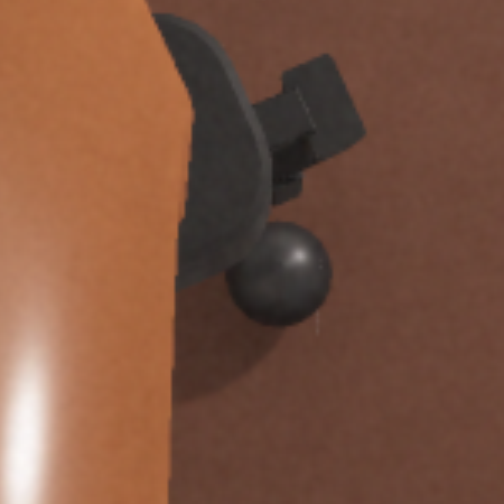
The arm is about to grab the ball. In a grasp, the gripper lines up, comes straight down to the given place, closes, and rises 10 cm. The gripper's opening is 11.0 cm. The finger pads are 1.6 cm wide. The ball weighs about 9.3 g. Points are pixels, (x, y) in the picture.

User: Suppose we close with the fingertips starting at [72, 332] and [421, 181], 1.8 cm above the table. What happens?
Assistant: It's held firmly, and lifts cleanly.
